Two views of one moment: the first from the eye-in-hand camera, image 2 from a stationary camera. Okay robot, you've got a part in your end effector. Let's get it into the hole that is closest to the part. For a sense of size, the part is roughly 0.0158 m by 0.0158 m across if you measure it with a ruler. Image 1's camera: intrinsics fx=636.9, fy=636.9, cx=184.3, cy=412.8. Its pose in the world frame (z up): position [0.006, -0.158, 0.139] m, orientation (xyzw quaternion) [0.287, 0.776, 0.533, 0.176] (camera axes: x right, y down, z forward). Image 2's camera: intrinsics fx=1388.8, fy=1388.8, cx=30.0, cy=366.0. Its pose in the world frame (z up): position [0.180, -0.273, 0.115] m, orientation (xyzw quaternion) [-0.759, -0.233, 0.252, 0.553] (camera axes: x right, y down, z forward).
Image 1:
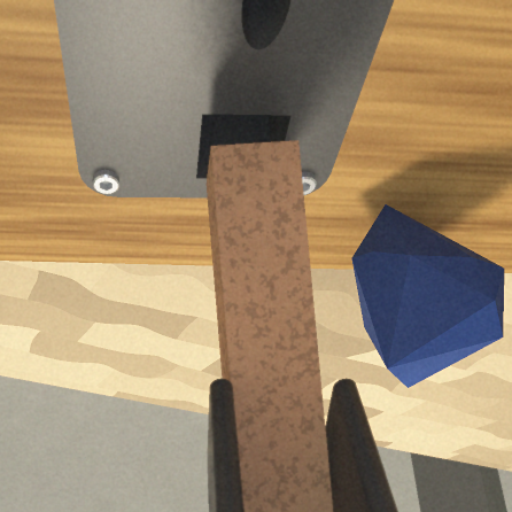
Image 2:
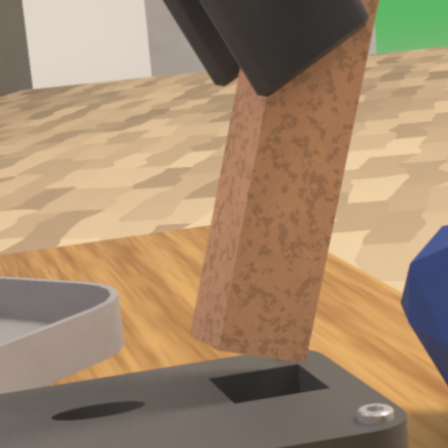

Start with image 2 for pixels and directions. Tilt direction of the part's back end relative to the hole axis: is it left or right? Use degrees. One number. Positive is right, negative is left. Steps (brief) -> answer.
Tip at [246, 348]
30 mm back along its center line: [279, 176]
If it were straight, that would be at [231, 176]
The difference has a component of 48.6 px right
At about 6.01 px/mm, that's 48.6 / 6.01 = 8.1 mm
Its back end leans asin(8.1 / 30) = 16° that way, so its tip points left
Answer: +16

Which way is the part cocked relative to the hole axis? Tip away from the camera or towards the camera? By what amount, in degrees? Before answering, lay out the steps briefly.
If it were straight, the part would be seen about 75° from end-on
It's seen about 83° from end-on
Its back end leans 83 - 75 = 8° away from the camera, so its tip points towards the camera
Answer: 8° towards
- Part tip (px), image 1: [249, 163]
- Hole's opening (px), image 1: [241, 148]
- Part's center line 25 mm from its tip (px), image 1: [260, 291]
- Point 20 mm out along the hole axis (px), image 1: [248, 231]
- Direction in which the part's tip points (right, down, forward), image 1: [-0.08, -0.99, 0.07]
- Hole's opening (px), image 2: [267, 383]
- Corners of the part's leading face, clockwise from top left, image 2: [189, 334], [272, 346], [305, 363], [218, 350]
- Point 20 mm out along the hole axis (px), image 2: [258, 271]
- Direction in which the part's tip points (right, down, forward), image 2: [-0.16, 0.97, 0.16]
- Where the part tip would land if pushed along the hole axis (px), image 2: [249, 384]
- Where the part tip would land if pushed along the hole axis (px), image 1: [247, 137]

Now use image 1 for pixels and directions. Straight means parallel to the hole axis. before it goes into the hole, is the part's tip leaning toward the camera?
yes

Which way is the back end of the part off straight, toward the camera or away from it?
Away from the camera, by 18°.
